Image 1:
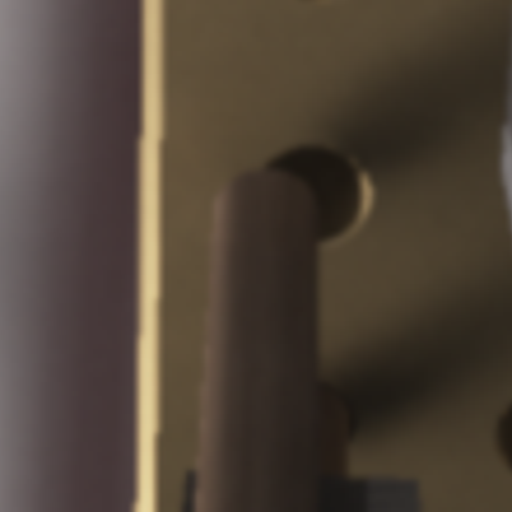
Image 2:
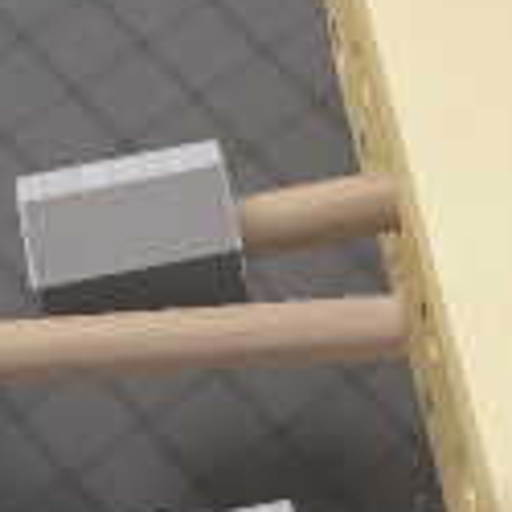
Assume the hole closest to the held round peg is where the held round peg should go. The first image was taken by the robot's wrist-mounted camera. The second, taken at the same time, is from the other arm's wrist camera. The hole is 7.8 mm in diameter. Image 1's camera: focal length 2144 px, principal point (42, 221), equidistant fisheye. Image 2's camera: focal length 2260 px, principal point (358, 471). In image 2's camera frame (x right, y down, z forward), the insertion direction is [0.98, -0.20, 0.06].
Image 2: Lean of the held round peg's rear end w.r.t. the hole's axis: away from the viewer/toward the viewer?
away
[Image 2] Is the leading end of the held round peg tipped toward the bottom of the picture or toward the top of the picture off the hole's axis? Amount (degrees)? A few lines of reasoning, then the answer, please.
Leading end at (408, 326)
30 mm back along its center line: (147, 343)
If it were straight, that would be at (150, 377)
The difference has a component of 33.8 px toward the top of the picture
At about 8.76 px/mm, that's 33.8 / 8.76 = 3.9 mm
Its rear end leans asin(3.9 / 30) = 7° that way, so its leading end points toward the bottom of the picture
=> down, 7°
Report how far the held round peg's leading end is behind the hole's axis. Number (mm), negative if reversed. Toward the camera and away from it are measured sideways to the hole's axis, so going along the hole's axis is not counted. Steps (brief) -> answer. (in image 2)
Image 2: leading end at (408, 326), hole at (428, 335)
Image 1: leading end at (266, 205), hole at (312, 197)
Let g be the gap along the axis, d the offset away from image 2's camera, and s the offset downward in image 2
s ≈ -1.5 mm
In image 2 it looks 2.1 mm out along the axis: 1.0 g + 0.1 d = 2.1
In image 1 it looks -3.3 mm across the axis (right is positive): 0.84 d + 0.54 s = -3.3
Solving: g = 2.4 mm, d = -3.0 mm
=> -3.0
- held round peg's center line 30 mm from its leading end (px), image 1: (258, 480)
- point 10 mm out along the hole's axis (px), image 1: (311, 257)
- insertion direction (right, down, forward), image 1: [0.12, -0.42, 0.90]
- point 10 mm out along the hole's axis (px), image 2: (344, 352)
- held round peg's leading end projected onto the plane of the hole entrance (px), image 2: (428, 322)
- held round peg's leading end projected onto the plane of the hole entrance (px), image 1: (267, 192)
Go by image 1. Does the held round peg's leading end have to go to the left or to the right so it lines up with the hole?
right
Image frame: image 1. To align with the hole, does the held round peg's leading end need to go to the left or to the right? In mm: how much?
right, 3.3 mm
